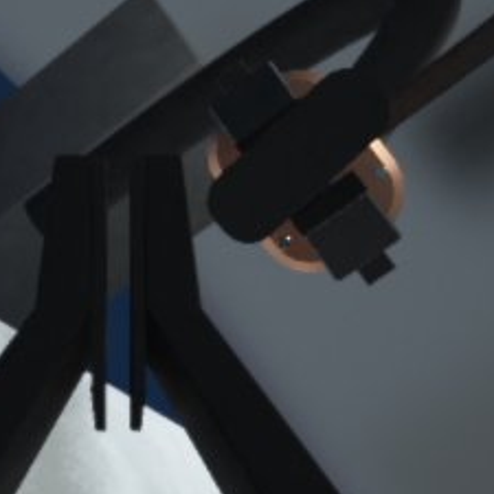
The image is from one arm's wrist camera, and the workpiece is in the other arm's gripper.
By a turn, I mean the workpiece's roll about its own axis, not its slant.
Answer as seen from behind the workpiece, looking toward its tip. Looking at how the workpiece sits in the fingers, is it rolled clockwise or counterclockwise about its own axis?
Clockwise
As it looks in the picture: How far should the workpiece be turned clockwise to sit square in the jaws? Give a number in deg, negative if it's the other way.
6
